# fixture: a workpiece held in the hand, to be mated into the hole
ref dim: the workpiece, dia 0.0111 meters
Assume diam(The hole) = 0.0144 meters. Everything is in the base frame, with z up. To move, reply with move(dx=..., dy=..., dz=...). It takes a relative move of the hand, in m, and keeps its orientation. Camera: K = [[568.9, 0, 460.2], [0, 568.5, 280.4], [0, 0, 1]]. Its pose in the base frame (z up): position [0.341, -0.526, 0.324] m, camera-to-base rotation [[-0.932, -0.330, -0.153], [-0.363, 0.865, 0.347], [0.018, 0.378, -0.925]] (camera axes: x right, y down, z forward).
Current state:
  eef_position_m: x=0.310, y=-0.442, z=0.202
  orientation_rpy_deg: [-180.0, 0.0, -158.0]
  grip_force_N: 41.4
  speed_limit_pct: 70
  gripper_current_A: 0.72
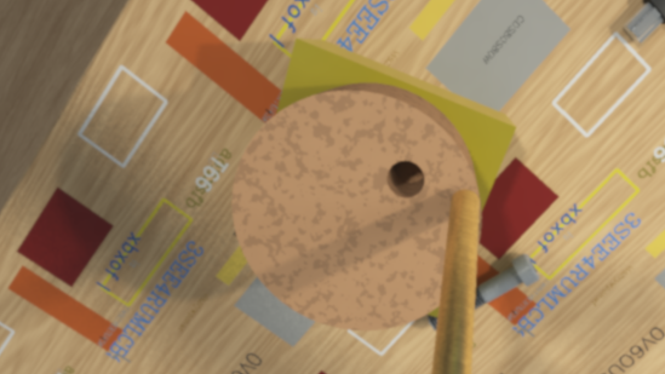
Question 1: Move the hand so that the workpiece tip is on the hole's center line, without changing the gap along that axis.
move(dx=0.024, dy=0.001, dz=0.000)
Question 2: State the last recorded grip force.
41.4 N
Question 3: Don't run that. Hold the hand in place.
move(dx=0.000, dy=0.000, dz=0.000)
